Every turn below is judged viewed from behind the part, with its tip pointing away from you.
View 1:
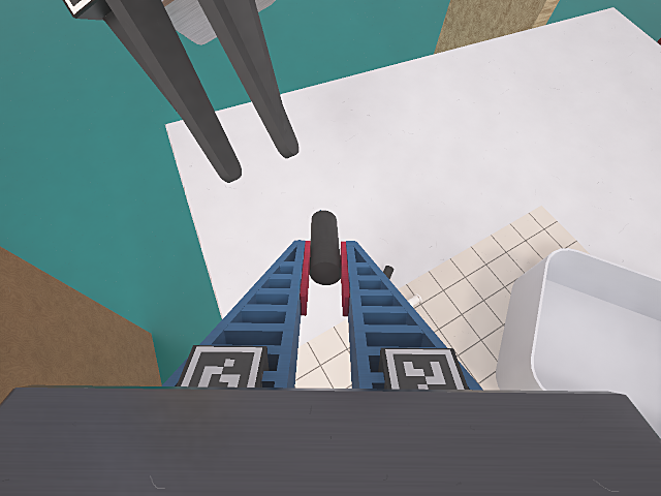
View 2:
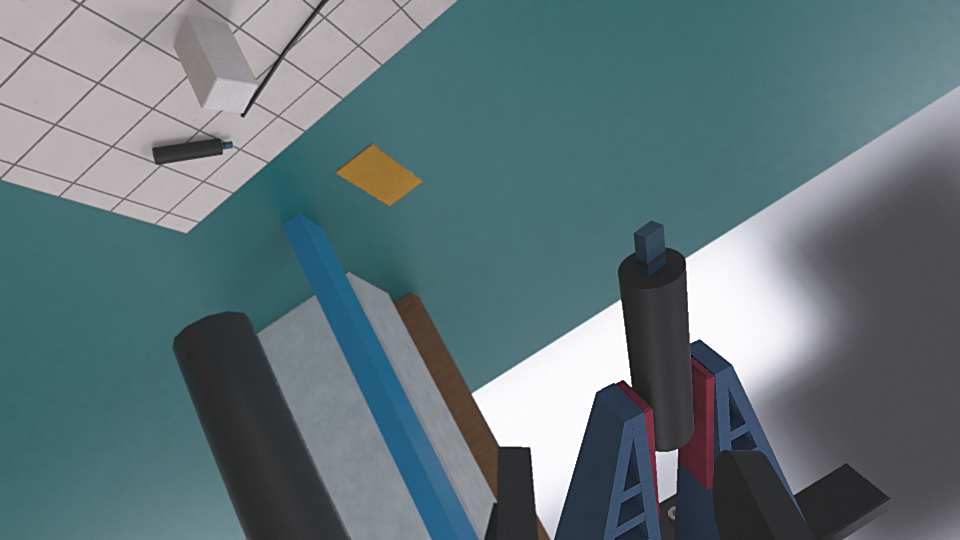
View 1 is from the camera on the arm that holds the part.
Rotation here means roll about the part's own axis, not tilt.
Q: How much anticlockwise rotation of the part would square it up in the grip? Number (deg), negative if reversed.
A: 13.2
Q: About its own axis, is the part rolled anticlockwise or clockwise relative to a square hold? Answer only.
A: Clockwise
